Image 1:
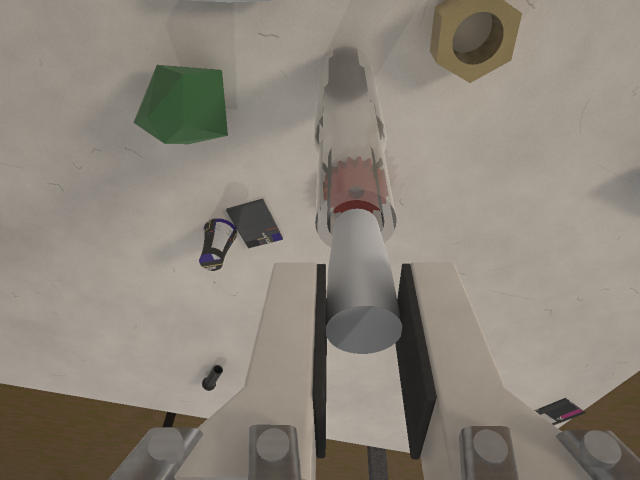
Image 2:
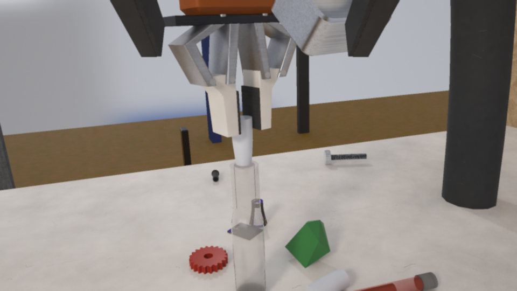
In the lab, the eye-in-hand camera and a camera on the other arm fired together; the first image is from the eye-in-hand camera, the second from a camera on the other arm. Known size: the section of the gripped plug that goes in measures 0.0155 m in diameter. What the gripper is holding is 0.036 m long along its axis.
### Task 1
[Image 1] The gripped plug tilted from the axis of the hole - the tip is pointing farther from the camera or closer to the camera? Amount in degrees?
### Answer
0 degrees
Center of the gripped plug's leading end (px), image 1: (356, 226)
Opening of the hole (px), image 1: (355, 223)
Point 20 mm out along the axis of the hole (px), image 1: (359, 274)
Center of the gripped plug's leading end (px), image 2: (243, 163)
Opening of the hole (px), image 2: (244, 164)
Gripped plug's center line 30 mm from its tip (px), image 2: (241, 125)
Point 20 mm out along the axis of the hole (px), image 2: (242, 139)
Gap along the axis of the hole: 1.3 mm
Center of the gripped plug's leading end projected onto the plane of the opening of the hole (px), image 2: (244, 164)
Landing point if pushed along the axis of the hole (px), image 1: (355, 223)
